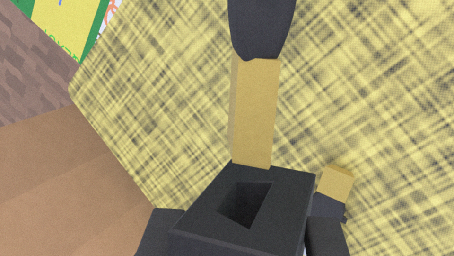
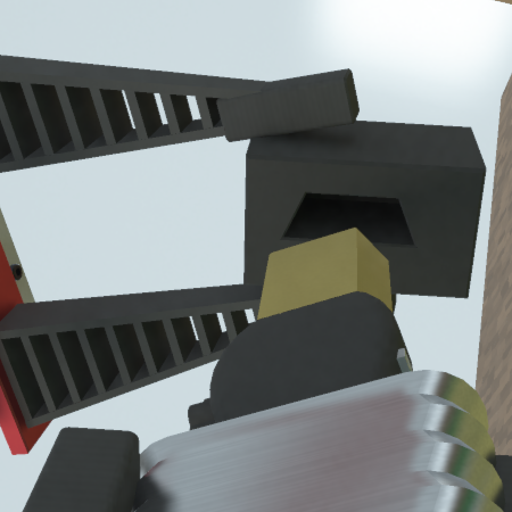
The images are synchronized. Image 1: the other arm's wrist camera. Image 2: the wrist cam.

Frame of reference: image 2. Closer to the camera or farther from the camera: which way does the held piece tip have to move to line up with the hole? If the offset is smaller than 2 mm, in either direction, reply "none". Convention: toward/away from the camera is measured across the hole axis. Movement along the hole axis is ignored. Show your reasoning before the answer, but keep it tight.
Image 2: tip at (320, 257), hole at (350, 219)
Image 1: tip at (245, 149), hole at (244, 198)
Let g be the gap along the axis, d the offset away from image 2's camera, and s the offset to the right in image 2
s ≈ -6.2 mm
In image 2 it looks 7.9 mm out along the axis: 0.42 g + 0.91 d + 0.03 s = 7.9
In image 1 it looks 13.1 mm out along the axis: 0.87 g - 0.1 d + 0.47 s = 13.1
Solving: g = 18.4 mm, d = 0.4 mm
Final answer: none

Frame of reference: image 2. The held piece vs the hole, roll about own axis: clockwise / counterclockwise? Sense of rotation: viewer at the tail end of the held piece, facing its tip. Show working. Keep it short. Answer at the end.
Across its tip, its midline runs from (266, 274) to (375, 241)
Matched to the hole, that would run from (262, 254) to (378, 261)
So it's rolled about 22° counterclockwise
Final answer: counterclockwise
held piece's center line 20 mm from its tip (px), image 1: (251, 78)
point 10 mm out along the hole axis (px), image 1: (247, 168)
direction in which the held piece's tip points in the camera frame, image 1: [-0.06, 0.95, 0.31]
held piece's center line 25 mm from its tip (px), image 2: (315, 321)
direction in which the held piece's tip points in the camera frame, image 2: [0.04, -0.42, 0.91]
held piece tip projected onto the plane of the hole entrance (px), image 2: (322, 220)
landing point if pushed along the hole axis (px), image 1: (240, 208)
